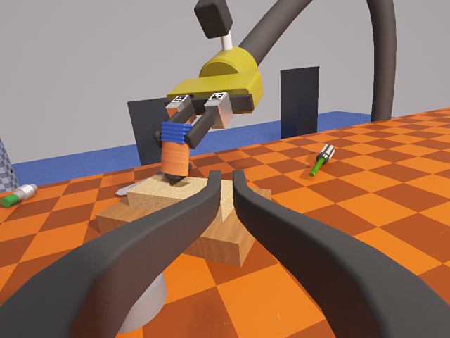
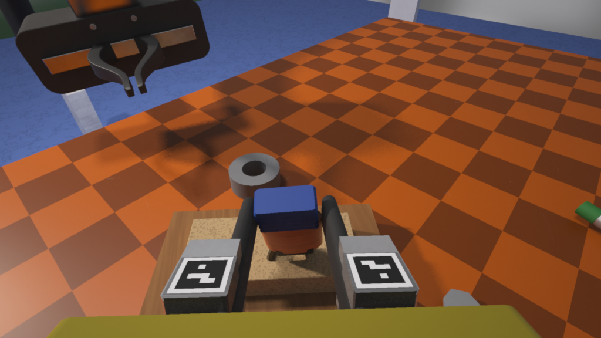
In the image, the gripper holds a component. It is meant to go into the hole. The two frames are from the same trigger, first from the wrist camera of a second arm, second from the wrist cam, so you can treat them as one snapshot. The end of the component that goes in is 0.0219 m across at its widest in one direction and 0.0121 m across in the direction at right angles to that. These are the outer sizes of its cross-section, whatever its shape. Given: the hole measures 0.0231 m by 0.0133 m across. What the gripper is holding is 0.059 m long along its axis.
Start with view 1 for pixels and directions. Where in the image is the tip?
(173, 181)
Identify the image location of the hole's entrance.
(177, 183)
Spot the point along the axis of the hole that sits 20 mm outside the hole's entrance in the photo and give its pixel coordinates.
(174, 165)
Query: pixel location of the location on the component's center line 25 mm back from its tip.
(174, 157)
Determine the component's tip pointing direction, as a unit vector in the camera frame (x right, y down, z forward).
[-0.09, 0.98, 0.17]
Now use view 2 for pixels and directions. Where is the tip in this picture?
(295, 248)
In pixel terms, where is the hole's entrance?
(287, 250)
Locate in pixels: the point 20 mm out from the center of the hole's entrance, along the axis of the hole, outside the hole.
(286, 229)
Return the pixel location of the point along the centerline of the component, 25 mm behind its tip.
(292, 231)
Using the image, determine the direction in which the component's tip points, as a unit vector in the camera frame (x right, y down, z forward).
[0.08, 0.58, 0.81]
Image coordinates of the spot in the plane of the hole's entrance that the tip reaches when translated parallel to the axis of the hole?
(295, 250)
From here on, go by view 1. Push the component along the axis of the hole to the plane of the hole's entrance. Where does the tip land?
(173, 183)
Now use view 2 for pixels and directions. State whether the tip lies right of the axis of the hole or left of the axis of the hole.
right
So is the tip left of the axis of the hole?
no
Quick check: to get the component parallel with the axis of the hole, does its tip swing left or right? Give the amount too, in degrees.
5.0° left
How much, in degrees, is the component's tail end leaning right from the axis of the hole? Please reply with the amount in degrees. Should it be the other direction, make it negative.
-5.0
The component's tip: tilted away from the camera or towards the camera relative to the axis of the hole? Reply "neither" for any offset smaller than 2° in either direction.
away
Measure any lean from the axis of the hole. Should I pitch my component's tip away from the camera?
No.
